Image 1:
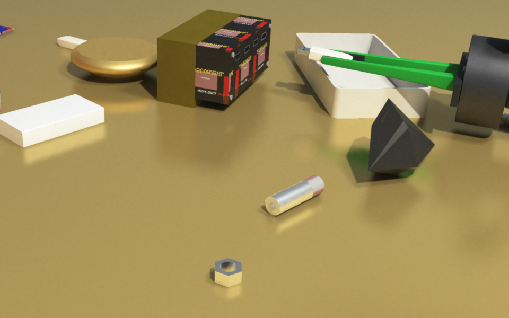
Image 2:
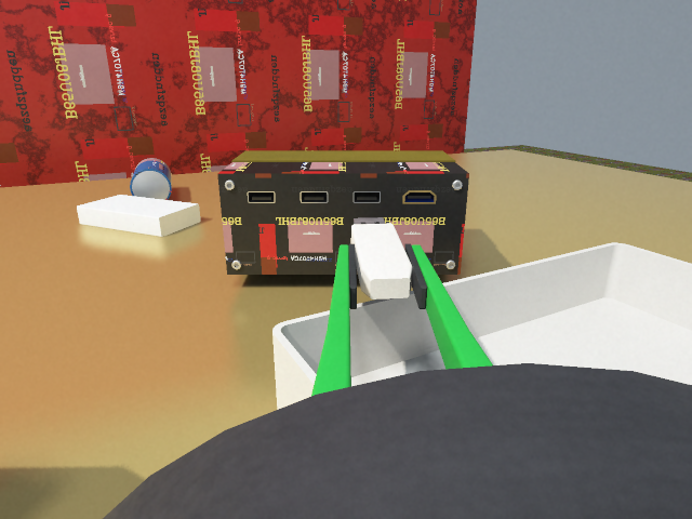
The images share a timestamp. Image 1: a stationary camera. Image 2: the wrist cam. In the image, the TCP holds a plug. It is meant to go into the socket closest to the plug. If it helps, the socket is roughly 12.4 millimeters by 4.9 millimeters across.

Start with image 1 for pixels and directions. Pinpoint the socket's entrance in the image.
(255, 42)

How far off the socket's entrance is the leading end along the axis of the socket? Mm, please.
44.0 mm

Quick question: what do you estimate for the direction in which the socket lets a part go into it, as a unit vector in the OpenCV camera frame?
[-0.94, -0.20, 0.27]

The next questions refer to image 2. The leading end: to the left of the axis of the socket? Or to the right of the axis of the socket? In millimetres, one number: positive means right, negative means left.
-1.2

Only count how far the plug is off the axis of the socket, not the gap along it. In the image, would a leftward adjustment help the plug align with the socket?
No

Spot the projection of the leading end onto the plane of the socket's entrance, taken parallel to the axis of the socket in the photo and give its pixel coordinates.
(364, 197)

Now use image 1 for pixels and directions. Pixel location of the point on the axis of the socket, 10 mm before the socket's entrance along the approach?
(265, 43)

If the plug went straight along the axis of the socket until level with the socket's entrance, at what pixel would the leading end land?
(255, 42)

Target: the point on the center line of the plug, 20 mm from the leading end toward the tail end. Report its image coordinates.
(318, 54)

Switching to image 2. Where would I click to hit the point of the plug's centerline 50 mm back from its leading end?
(388, 284)

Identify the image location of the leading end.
(368, 222)

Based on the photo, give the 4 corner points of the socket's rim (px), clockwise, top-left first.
(354, 192), (379, 192), (379, 202), (354, 202)

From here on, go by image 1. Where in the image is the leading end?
(298, 49)

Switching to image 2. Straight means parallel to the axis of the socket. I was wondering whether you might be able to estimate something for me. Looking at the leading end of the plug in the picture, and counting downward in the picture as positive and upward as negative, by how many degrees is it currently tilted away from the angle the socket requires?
-6°

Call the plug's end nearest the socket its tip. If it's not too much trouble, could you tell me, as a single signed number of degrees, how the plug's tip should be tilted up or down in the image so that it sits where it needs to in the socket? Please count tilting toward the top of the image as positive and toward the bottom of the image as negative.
-6°

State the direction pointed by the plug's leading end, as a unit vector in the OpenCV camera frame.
[-0.08, -0.44, 0.89]

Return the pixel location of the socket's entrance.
(366, 197)
